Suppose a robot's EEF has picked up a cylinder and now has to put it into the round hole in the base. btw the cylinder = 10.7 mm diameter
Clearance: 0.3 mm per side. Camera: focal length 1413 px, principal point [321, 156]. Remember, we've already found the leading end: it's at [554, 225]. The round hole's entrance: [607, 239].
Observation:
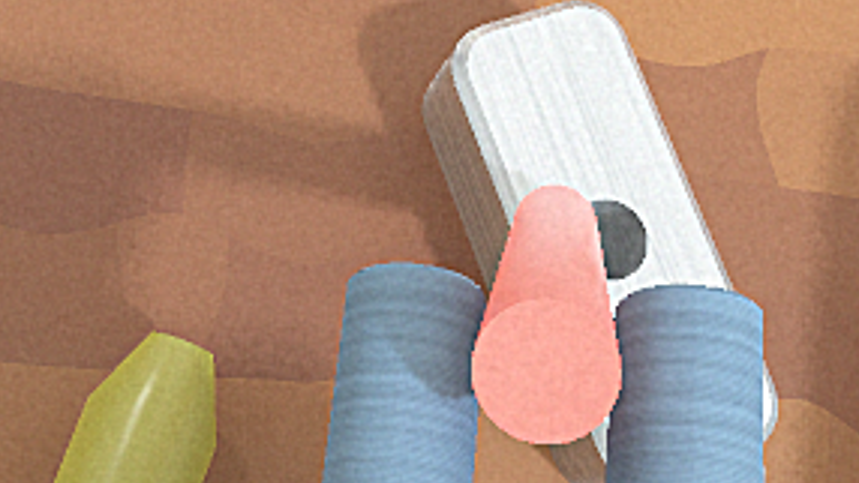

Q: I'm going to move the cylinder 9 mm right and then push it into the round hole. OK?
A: No. Swing the cylinder's rear end 18 degrees right and 20 degrees up in the image, pivoting on its leading end. Then make that move, and slide it straight in.

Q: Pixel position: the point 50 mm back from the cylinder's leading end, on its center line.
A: [550, 291]

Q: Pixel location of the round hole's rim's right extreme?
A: [647, 240]

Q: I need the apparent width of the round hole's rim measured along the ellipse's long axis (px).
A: 84 px

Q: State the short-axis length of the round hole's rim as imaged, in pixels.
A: 76 px

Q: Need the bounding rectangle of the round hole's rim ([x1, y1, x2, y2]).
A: [567, 199, 647, 280]

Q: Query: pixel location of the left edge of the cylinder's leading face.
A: [513, 222]

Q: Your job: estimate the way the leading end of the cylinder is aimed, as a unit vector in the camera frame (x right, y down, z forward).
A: [0.17, -0.08, 0.98]

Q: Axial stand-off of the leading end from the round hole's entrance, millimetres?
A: 6 mm

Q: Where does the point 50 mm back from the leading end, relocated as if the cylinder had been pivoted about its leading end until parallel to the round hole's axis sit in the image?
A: [712, 107]

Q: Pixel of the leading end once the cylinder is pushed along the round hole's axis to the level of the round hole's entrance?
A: [541, 234]
